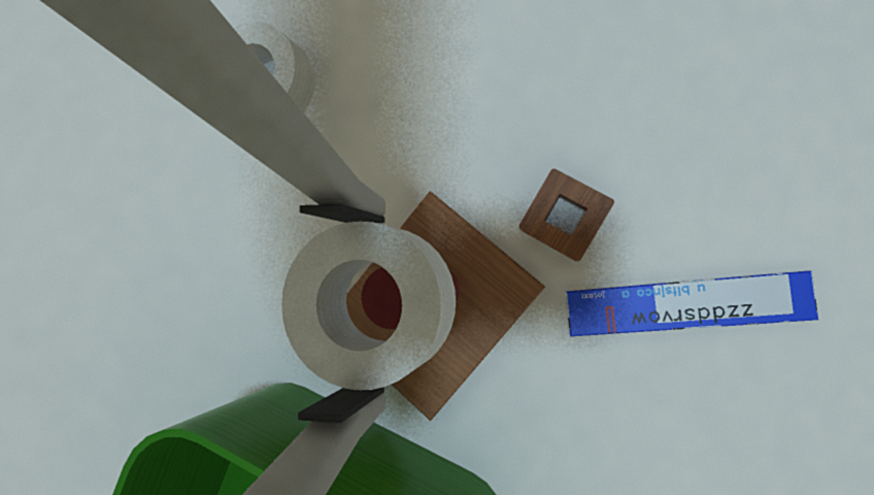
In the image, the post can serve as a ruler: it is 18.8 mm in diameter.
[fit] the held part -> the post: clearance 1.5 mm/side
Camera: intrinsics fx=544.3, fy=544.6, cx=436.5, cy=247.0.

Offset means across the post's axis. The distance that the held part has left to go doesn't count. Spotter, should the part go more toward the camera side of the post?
No

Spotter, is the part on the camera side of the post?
Yes
